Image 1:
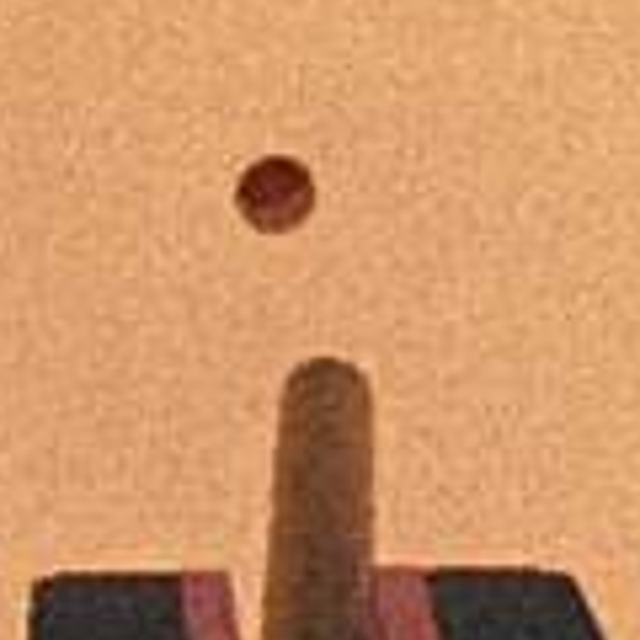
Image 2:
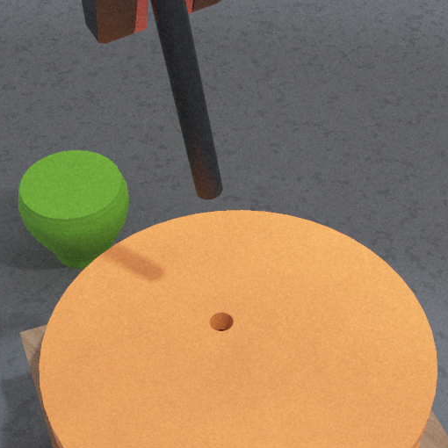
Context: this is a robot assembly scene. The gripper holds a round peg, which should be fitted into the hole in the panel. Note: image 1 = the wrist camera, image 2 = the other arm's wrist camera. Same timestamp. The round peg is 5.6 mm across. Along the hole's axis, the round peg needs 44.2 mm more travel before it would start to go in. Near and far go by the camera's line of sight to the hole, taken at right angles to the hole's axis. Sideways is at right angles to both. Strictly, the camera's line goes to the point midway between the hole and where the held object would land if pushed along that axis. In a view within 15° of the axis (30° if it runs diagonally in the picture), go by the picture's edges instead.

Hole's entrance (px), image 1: (276, 194)
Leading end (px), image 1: (326, 402)
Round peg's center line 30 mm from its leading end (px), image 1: (320, 595)
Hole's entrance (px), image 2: (221, 321)
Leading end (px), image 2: (209, 189)
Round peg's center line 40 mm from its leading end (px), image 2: (172, 20)
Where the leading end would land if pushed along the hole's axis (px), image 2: (214, 326)
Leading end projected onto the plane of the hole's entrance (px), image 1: (245, 201)

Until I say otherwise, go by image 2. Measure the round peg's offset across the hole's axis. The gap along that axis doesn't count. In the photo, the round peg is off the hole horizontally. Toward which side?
The left side

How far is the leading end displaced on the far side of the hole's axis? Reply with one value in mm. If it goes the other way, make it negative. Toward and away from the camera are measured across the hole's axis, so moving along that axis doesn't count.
-1.5

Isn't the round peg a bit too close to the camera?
Yes

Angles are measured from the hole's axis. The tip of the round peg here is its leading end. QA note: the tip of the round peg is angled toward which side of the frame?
Right

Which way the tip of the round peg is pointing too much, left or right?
It points too much to the right.

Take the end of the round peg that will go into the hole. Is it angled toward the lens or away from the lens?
Away from the lens

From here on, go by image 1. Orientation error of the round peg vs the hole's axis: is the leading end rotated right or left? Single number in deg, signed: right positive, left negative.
+7

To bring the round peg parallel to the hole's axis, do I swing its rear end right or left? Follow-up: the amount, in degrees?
Right, 7°
